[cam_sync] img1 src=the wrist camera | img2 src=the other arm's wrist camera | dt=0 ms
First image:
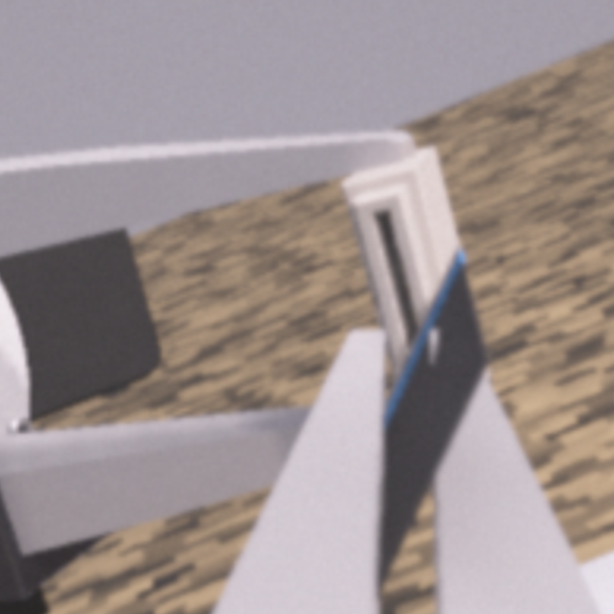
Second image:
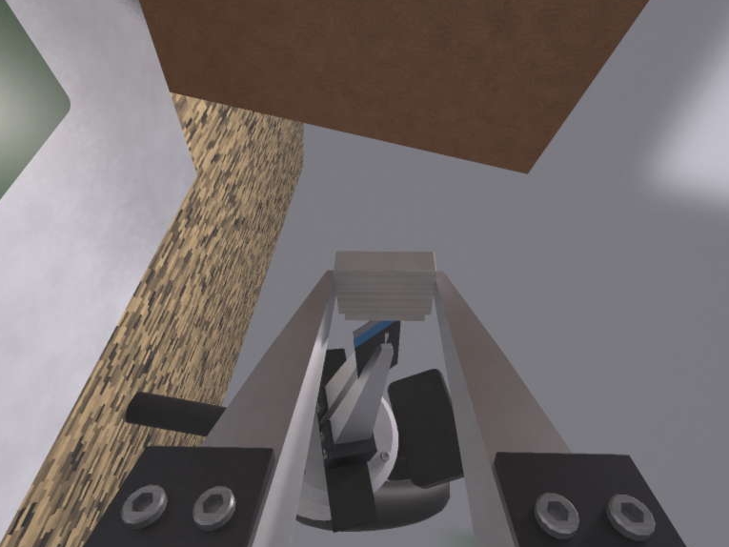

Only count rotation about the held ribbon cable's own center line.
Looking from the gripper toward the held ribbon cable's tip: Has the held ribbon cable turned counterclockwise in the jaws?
no
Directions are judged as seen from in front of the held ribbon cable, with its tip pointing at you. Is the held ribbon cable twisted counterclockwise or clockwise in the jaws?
counterclockwise
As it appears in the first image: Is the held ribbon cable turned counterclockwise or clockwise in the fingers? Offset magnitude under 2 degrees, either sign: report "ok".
clockwise
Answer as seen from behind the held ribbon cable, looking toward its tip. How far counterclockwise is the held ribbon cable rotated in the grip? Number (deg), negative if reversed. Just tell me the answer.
-23.8
